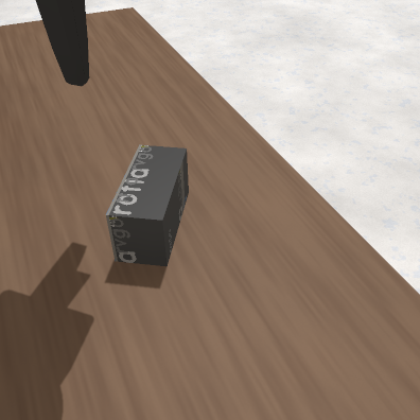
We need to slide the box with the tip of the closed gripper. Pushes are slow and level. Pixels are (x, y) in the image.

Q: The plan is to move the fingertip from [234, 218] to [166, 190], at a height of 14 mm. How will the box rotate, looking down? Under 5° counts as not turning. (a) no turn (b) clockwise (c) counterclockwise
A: c
